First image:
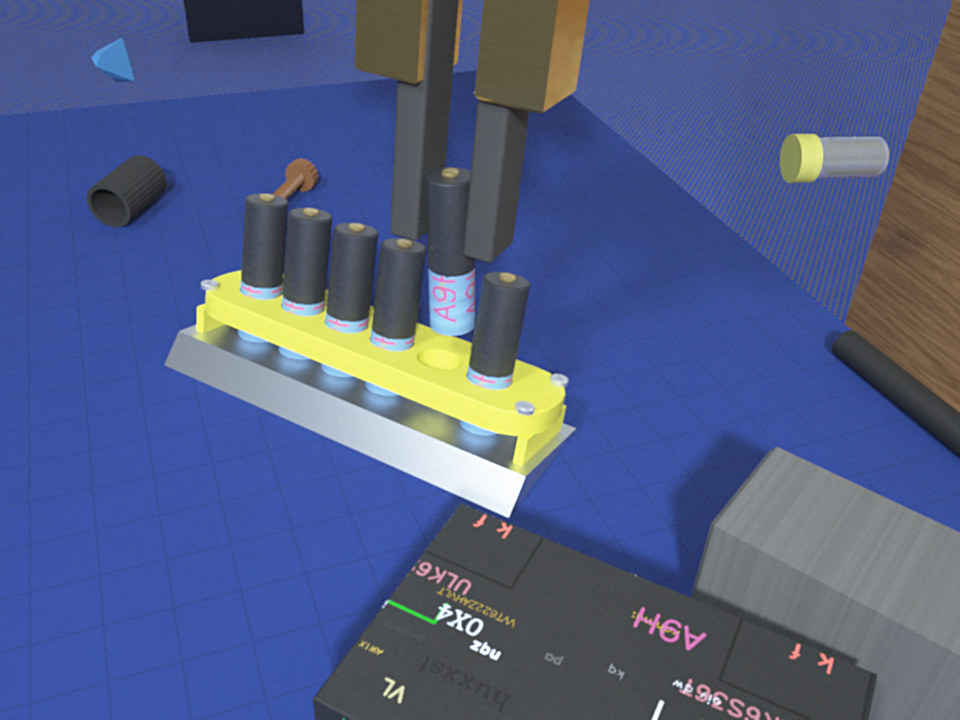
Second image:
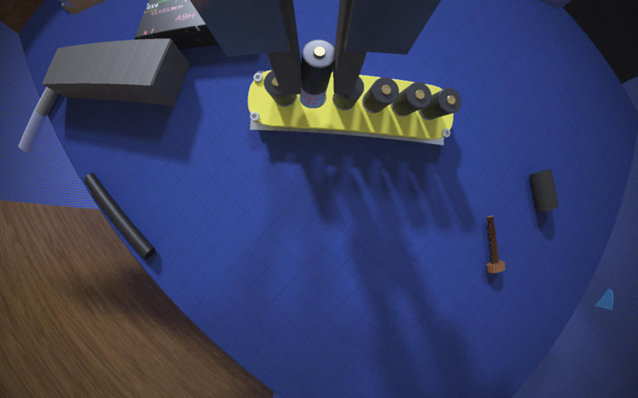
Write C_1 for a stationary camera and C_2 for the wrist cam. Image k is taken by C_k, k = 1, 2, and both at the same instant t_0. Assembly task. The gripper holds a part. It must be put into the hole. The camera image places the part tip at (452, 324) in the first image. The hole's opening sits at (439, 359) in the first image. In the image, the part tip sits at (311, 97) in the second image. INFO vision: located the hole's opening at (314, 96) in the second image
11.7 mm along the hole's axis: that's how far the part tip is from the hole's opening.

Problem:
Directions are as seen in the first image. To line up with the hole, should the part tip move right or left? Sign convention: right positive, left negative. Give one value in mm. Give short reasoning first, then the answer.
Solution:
Tip at (452, 324), hole at (439, 359)
Gap along the axis ≈ 11.7 mm
Pushed straight in, it lands at (447, 357)
Its miss has a component of 7.6 px right
Scale that way ≈ 3.11 px/mm
Offset = 7.6 / 3.11 = 2.4 mm
=> -2.4
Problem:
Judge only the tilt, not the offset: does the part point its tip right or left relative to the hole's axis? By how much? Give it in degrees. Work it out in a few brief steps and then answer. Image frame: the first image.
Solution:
Tip at (452, 324)
50 mm back along its center line: (450, 175)
If it were straight, that would be at (476, 170)
The difference has a component of 25.4 px left
At about 3.43 px/mm, that's 25.4 / 3.43 = 7.4 mm
Its back end leans asin(7.4 / 50) = 9° that way, so its tip points right
=> Right, 9°
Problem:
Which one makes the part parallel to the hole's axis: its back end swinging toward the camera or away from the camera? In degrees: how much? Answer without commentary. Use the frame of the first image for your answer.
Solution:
Away, 8°
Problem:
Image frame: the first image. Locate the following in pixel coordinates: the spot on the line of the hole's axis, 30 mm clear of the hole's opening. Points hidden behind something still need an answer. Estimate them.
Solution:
(452, 271)
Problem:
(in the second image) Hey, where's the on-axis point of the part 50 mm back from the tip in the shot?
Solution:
(319, 52)
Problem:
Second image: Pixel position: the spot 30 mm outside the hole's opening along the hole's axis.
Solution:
(313, 85)
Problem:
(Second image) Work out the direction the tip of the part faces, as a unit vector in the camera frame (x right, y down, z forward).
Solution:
[-0.09, 0.03, 1.00]
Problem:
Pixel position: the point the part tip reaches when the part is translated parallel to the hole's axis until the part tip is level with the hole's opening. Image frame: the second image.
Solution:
(312, 101)
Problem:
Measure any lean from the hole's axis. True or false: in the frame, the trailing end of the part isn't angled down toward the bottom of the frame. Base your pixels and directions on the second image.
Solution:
True
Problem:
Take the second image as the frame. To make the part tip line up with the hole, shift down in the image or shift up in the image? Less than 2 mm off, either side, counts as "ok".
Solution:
Up
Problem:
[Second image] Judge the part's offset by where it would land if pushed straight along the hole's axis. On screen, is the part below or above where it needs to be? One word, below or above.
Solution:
below
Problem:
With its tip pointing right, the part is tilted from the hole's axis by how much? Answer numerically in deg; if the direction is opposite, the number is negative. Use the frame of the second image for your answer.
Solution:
-5
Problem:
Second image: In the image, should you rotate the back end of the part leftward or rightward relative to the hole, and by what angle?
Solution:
Leftward, 5°
